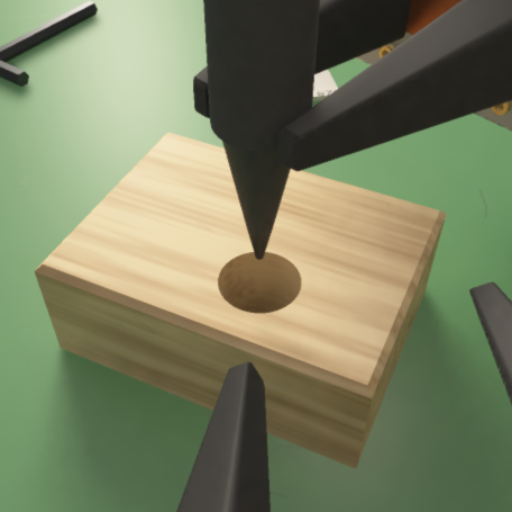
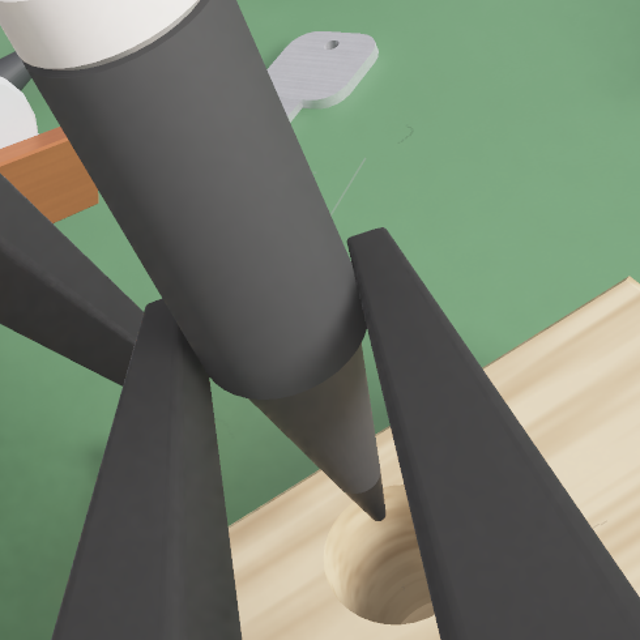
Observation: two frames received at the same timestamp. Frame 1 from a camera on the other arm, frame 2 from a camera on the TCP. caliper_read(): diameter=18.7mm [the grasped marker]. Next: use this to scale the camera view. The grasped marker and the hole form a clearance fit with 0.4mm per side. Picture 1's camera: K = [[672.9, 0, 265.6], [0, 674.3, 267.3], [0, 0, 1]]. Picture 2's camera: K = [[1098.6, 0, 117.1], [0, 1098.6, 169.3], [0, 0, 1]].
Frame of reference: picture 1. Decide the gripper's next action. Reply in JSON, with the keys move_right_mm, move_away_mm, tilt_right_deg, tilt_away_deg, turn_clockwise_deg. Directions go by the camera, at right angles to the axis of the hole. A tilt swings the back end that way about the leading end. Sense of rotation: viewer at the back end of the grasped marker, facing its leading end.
{"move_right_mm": 0.1, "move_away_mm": 0.1, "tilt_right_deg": 0, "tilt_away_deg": 0, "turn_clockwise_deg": 0}
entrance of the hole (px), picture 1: (259, 281)
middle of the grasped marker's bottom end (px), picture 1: (259, 256)
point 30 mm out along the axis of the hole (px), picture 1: (260, 179)
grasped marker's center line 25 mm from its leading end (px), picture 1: (260, 167)
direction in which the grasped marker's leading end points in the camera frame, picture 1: [-0.01, 0.69, 0.72]
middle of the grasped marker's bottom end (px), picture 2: (378, 514)
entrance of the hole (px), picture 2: (397, 551)
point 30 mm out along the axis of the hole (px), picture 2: (324, 408)
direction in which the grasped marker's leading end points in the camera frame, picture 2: [0.42, 0.73, 0.55]
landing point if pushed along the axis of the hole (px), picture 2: (397, 550)
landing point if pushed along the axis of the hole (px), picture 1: (259, 281)
